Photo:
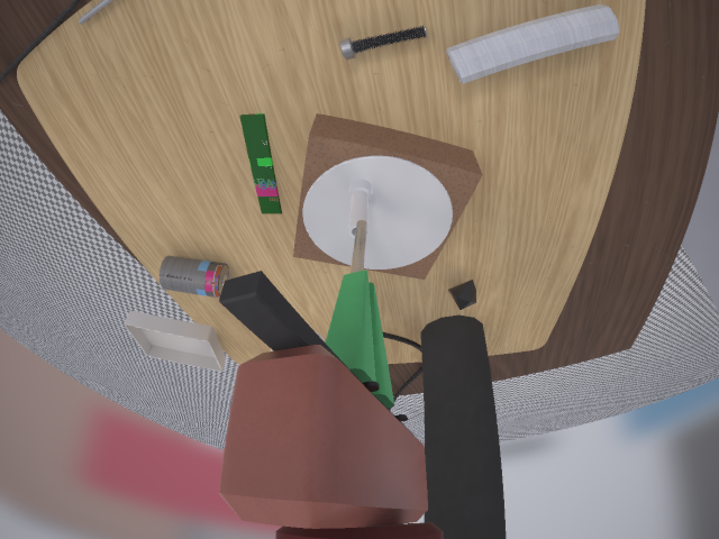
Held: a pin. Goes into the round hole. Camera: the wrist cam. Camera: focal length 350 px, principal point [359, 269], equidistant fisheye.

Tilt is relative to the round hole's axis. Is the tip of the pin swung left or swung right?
It's swung right.
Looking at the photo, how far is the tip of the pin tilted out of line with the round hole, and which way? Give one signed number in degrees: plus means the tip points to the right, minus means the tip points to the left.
2°
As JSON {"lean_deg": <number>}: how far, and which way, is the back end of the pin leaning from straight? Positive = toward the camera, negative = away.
{"lean_deg": 3}
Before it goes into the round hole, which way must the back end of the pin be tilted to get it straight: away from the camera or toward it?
The back end must be tilted 3° away from the camera.
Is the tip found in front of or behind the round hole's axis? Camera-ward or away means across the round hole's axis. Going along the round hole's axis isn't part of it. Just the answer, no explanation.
In front
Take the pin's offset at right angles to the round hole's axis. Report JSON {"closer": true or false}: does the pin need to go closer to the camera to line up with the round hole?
{"closer": false}
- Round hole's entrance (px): [357, 232]
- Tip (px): [362, 224]
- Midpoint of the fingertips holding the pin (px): [359, 279]
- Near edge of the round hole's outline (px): [358, 227]
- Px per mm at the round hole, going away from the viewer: 1.4
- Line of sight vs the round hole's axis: 44 deg
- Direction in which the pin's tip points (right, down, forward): [0.07, -0.73, 0.68]
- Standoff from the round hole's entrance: 6.3 mm
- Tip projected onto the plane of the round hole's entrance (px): [362, 215]
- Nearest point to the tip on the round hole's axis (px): [357, 240]
